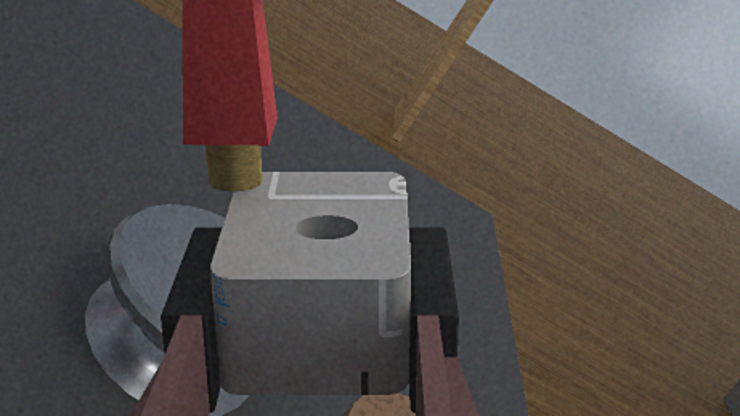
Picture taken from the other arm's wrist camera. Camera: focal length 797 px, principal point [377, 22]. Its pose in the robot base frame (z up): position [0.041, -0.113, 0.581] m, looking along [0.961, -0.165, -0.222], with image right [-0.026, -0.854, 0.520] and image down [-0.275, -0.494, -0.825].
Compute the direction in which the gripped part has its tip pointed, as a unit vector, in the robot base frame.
[0.07, -0.52, -0.85]
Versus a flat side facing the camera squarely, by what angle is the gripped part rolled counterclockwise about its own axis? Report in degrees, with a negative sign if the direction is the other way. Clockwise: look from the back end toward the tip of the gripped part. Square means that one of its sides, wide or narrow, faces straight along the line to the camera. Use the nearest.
-13
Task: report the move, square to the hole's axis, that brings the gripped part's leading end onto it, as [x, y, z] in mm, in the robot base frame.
[-13.7, -17.4, 9.6]
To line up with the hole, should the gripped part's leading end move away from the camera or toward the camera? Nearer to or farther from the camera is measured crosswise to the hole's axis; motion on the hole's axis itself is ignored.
Toward
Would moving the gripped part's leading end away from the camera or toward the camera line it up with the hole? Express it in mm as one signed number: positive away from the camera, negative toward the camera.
-16
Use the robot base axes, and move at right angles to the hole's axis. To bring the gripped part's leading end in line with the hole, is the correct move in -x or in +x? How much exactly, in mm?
-x, 14 mm
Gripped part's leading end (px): [235, 182]
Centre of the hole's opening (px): [326, 227]
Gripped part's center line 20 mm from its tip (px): [229, 97]
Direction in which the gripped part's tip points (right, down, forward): [0.00, 0.94, 0.34]
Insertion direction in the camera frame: [0.00, 0.94, 0.34]
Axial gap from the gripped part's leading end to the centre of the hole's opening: 2 mm
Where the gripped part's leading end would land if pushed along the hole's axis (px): [236, 191]
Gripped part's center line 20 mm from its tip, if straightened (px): [229, 97]
